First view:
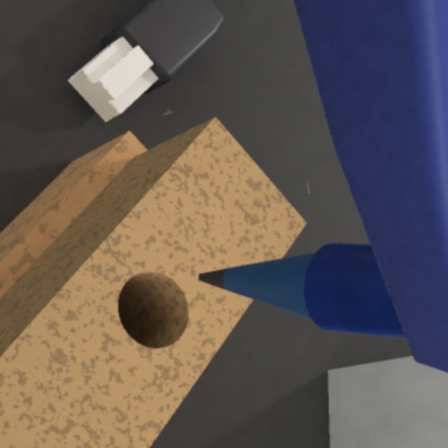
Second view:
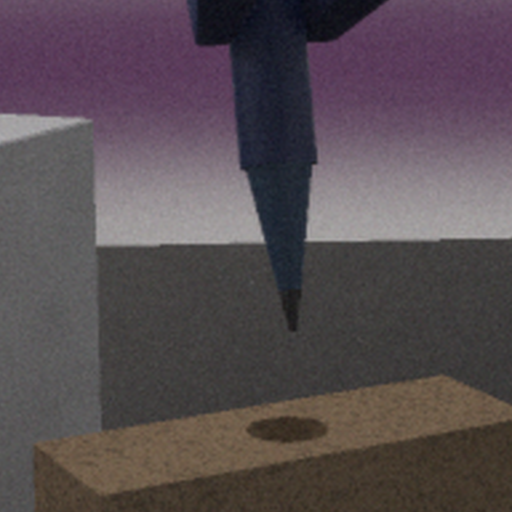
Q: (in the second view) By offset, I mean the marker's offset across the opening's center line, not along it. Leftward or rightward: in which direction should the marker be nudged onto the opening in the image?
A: Leftward
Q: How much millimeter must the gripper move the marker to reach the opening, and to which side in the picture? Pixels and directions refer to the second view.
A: 1.0 mm to the left
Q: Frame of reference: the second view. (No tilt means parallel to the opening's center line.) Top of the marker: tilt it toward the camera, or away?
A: Toward
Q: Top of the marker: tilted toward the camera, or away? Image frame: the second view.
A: Away
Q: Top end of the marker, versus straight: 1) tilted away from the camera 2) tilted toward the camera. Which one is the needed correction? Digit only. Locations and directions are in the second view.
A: 2
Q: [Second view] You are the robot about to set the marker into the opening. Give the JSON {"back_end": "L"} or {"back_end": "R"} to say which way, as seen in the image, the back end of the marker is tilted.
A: {"back_end": "L"}
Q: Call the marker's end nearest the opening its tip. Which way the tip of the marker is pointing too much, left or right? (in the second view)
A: It points too much to the right.
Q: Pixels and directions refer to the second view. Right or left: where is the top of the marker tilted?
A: left
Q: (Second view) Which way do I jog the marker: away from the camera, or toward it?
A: away
